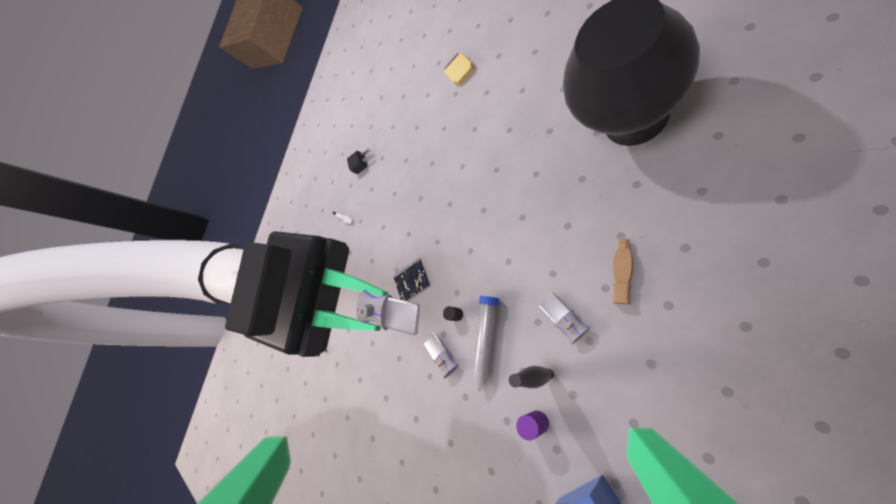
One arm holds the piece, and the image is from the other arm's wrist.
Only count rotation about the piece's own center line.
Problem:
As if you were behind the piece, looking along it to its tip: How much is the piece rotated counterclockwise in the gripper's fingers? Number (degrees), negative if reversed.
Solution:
-11
